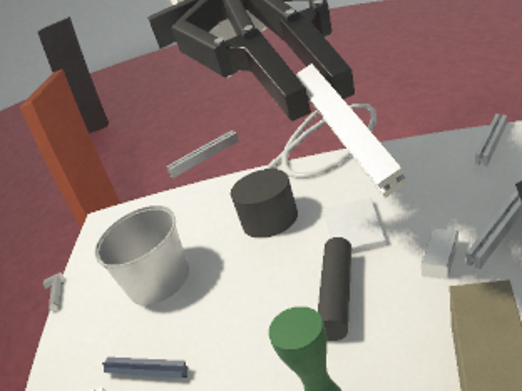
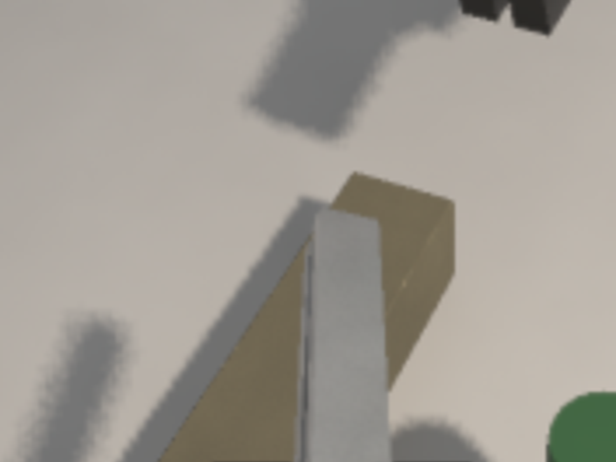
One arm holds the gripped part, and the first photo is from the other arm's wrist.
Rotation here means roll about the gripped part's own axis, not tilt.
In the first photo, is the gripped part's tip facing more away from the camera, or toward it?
Toward
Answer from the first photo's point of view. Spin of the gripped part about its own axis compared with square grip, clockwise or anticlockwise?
Anticlockwise
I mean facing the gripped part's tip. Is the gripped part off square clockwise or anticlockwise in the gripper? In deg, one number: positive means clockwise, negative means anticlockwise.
-15.2
